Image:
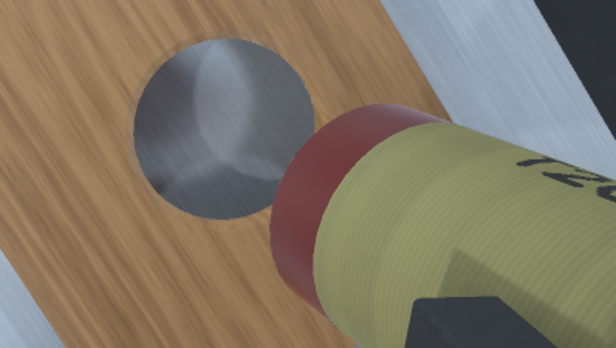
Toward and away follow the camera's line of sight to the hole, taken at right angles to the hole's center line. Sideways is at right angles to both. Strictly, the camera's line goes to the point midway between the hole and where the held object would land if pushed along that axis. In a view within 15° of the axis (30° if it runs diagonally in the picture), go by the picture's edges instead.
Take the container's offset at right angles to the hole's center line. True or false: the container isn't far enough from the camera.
False
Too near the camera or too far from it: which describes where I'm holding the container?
Too far from it.
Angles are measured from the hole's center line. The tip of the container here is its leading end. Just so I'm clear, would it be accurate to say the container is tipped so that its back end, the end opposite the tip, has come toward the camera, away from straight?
No
